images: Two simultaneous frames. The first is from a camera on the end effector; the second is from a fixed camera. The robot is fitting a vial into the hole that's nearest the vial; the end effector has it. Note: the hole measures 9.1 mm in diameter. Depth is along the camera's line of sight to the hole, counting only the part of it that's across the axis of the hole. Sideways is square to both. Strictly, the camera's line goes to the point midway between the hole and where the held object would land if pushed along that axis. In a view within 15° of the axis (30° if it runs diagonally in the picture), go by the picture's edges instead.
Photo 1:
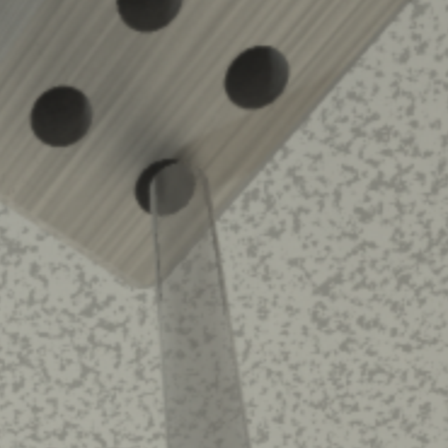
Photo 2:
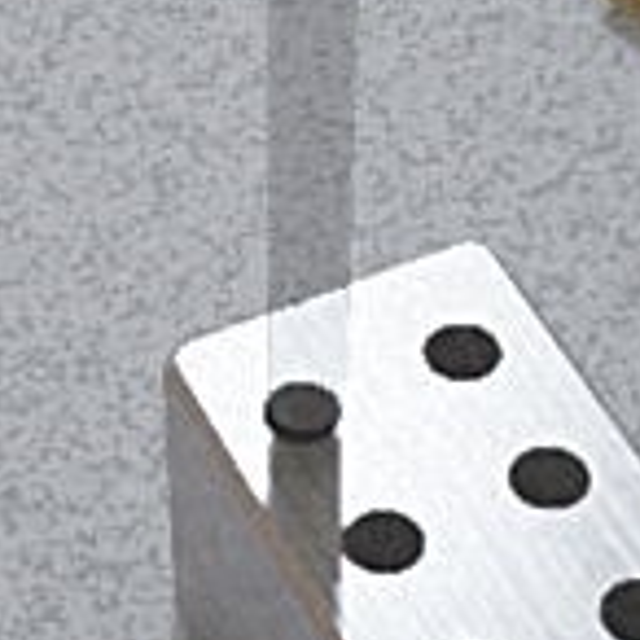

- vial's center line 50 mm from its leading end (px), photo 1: x=201, y=386
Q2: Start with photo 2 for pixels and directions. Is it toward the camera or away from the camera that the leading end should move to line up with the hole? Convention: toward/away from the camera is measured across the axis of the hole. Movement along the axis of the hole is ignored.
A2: away
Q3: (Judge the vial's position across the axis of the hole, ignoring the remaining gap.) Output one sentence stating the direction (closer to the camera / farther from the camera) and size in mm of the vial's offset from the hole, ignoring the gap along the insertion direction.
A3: The vial is 1.8 mm closer to the camera.
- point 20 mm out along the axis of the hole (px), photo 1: x=192, y=242
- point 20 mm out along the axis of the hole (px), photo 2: x=304, y=282
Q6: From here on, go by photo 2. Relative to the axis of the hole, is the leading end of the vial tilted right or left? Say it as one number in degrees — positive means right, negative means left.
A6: 0
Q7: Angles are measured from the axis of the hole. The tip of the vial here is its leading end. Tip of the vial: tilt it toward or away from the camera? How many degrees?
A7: Away, 9°
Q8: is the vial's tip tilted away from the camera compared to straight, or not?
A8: no
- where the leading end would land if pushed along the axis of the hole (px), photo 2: x=306, y=425
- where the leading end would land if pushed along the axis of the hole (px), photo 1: x=174, y=179
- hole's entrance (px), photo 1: x=164, y=187
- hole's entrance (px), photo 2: x=301, y=412
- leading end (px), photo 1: x=179, y=187
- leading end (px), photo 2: x=306, y=405
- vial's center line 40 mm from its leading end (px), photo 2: x=311, y=77
